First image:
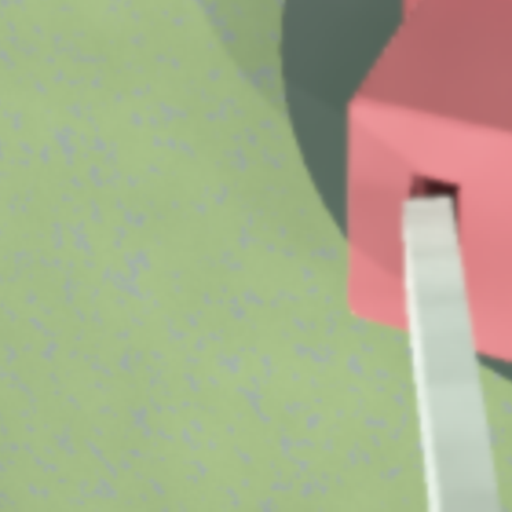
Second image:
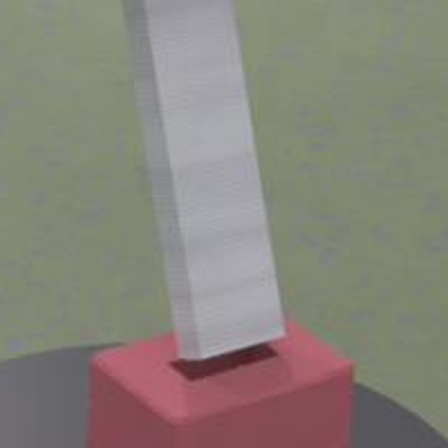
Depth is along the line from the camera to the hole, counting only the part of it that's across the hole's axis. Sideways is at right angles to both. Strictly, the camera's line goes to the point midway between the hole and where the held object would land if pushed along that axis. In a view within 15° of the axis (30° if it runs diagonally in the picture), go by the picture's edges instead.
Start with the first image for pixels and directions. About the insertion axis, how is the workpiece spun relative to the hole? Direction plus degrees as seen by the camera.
CCW 2°
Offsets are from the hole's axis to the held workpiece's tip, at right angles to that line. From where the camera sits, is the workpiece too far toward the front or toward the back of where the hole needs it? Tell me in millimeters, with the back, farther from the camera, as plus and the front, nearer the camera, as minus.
+0.8 mm
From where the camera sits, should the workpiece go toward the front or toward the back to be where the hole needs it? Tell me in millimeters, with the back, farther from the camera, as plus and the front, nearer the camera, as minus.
-0.8 mm
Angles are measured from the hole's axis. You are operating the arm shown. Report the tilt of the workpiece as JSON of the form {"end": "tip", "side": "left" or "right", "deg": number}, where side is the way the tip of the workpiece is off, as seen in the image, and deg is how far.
{"end": "tip", "side": "left", "deg": 23}
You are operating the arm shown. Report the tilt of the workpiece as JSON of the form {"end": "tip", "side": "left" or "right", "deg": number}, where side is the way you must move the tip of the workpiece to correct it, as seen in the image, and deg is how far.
{"end": "tip", "side": "right", "deg": 23}
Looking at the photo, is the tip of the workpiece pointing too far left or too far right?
It's pointing too far left.
